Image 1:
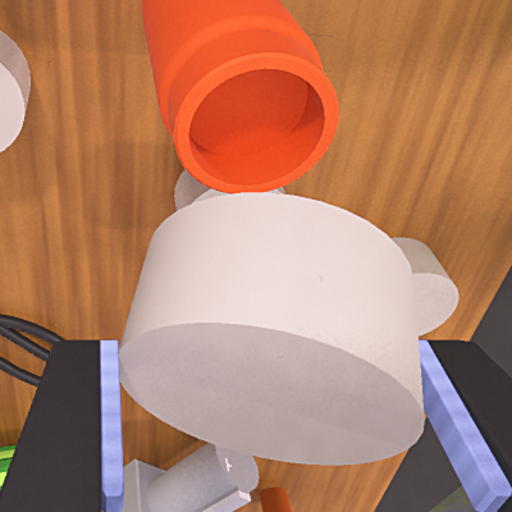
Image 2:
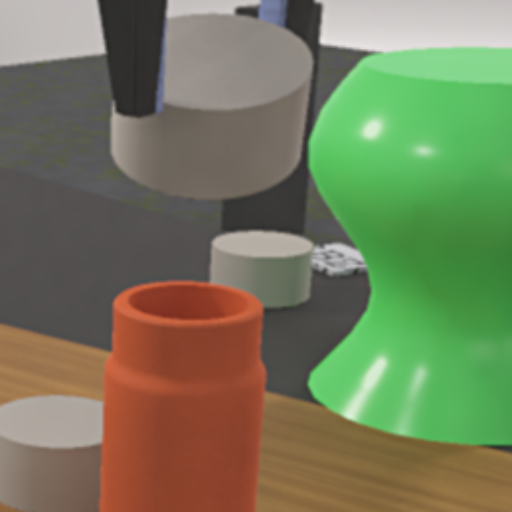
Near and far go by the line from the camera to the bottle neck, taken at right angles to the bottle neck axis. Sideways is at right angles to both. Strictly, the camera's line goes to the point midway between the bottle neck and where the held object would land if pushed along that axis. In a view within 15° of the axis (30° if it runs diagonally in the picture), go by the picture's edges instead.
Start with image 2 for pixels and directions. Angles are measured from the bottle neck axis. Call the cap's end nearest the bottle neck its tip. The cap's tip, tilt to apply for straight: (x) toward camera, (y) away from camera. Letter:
x
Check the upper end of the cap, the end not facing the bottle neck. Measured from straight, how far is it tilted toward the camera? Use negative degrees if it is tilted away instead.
21°
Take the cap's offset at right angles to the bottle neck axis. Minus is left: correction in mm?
-1.6 mm
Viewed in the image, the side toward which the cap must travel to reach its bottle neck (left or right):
Left
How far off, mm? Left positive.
-1.6 mm
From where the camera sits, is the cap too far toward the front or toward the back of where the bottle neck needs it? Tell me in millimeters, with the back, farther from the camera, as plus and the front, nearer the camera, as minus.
-6.2 mm
